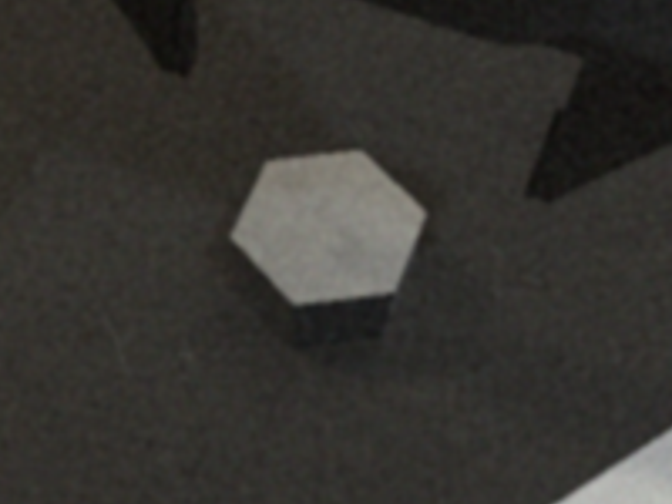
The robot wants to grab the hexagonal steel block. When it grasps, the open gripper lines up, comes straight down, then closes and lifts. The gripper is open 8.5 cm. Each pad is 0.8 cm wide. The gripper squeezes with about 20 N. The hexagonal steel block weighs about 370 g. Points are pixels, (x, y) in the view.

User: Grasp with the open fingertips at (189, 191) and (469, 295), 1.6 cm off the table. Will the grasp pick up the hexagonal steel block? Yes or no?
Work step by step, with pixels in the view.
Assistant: Way in: clear.
The fingers overlap it by 0.9 cm from their tips.
Width at the pads: 4.6 cm
Once gripped, the pads press on it head-on.
Weight: about 370 g
Center of mass: (325, 250), 0.0 cm horizontally from the middle of where it's gripped
The pads can hold that.
Answer: Yes
